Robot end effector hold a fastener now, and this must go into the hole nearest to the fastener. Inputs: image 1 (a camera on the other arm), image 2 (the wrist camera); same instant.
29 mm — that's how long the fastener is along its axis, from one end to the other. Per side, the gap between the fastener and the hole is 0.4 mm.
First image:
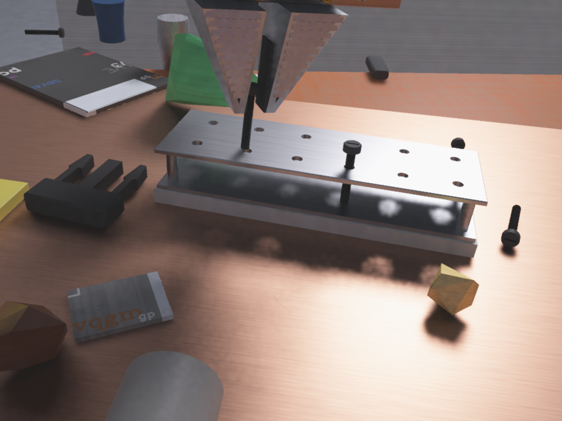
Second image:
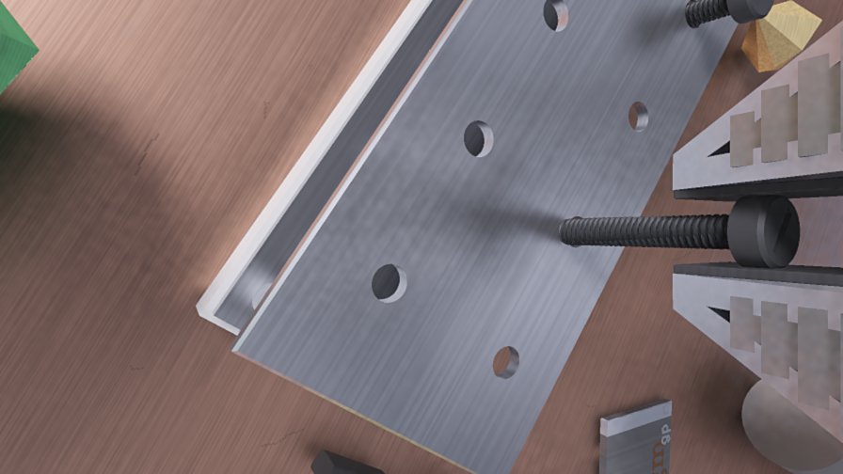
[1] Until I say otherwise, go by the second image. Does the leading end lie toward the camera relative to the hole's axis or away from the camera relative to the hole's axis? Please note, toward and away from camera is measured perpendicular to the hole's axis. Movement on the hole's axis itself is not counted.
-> toward
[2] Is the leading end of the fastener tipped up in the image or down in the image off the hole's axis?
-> down
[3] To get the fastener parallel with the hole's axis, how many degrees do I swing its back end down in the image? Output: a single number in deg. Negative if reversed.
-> 4
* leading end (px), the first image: (244, 147)
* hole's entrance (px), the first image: (246, 150)
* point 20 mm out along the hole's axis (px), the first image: (247, 107)
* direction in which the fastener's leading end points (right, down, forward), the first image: [-0.13, 0.84, 0.53]
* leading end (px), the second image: (567, 231)
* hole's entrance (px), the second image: (576, 231)
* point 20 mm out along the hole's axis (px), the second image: (705, 244)
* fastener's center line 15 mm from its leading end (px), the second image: (657, 231)
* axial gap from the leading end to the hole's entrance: 0.3 mm
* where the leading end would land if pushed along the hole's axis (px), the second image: (565, 231)
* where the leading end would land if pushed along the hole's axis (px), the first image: (244, 148)
